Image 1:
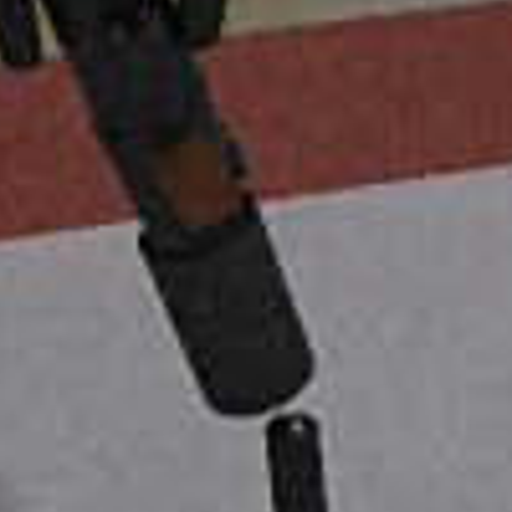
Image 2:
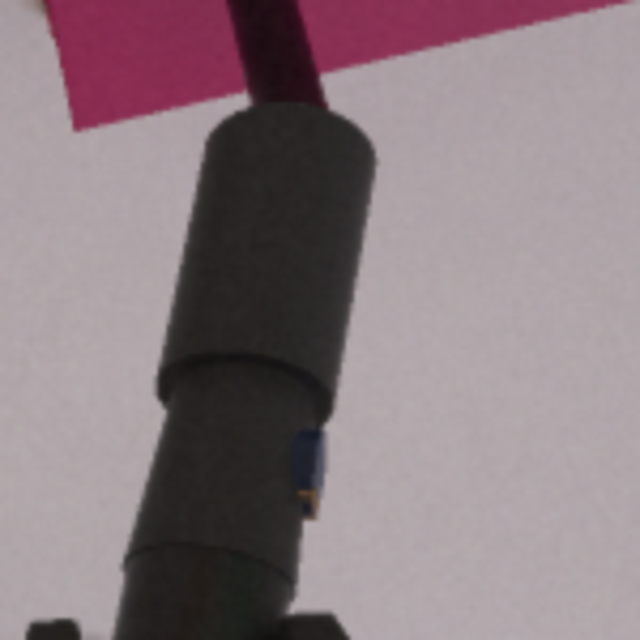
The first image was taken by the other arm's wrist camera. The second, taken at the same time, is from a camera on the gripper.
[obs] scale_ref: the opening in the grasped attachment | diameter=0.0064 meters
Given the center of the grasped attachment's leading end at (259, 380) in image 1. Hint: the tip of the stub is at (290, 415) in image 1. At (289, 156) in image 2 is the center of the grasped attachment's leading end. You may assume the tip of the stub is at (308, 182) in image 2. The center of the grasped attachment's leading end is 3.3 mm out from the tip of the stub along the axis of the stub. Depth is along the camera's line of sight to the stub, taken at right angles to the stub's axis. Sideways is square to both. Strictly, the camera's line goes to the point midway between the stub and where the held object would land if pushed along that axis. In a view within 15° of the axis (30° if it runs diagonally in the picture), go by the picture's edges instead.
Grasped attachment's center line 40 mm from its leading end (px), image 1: (132, 63)
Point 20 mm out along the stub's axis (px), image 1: (270, 232)
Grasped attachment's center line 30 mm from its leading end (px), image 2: (222, 507)
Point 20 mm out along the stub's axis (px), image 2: (350, 341)
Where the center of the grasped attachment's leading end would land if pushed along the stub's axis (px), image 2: (283, 132)
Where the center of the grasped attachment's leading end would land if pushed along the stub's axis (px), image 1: (263, 409)

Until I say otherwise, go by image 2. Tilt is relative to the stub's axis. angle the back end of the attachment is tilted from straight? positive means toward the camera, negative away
-15.7°

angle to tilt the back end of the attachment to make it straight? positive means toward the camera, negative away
+15.7°

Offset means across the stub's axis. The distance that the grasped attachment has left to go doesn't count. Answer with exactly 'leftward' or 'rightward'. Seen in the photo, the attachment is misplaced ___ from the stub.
leftward

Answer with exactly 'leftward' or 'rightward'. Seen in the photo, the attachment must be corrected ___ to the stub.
rightward

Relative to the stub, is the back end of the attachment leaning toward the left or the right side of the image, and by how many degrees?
Toward the left side, 20.5 degrees

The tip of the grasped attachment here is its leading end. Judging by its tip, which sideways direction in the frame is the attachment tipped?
Right

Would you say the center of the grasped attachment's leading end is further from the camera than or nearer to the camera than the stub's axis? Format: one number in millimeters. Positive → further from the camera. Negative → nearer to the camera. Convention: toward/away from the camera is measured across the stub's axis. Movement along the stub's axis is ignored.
-5

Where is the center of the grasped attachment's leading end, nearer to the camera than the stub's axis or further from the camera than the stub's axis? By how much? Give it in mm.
Nearer, 5 mm

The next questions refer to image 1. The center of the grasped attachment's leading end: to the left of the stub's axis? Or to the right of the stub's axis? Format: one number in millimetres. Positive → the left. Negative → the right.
3

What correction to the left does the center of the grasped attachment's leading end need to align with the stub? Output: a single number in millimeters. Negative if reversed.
-3
